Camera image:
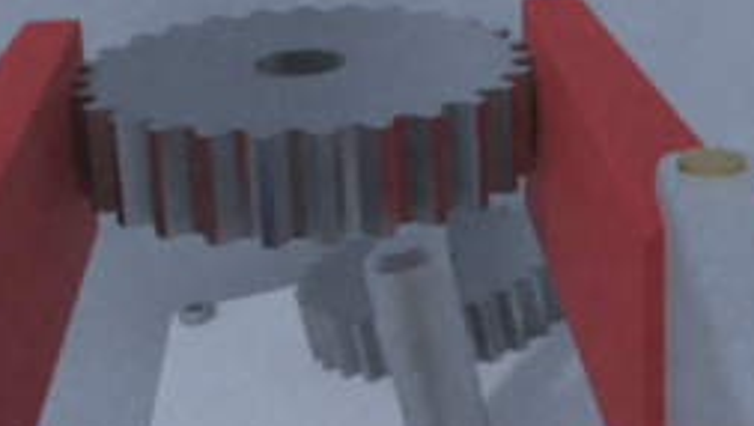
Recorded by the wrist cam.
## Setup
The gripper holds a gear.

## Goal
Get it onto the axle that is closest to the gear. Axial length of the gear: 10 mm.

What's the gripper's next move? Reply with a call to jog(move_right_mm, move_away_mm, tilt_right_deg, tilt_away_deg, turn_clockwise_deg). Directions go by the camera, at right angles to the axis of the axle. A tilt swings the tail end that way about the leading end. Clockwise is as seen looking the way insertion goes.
jog(6.9, 8.3, -10, 2, 0)
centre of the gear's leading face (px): (306, 160)
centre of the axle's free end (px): (398, 243)
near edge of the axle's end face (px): (401, 252)
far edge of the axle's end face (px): (395, 234)
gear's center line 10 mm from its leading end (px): (299, 63)
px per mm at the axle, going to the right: 9.6
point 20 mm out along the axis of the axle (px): (353, 64)
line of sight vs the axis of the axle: 69°
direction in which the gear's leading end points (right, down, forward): [0.07, 0.96, 0.27]
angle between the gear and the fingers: 90°
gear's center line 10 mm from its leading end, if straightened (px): (281, 65)
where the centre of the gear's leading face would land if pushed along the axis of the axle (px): (340, 289)
